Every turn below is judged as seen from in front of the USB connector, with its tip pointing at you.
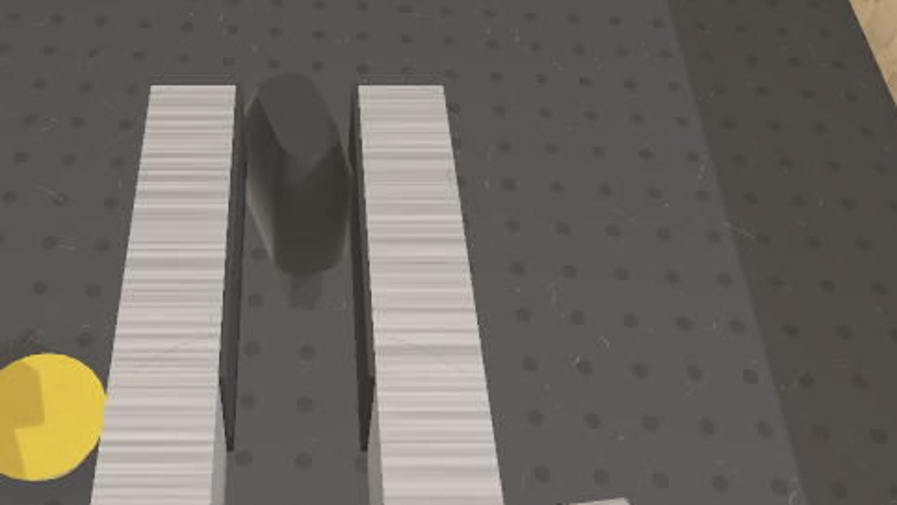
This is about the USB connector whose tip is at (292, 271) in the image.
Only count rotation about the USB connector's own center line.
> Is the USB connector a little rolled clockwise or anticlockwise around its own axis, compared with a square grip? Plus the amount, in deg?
Clockwise, 19 degrees
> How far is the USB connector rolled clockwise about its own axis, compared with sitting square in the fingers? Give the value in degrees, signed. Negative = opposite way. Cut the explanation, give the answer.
19
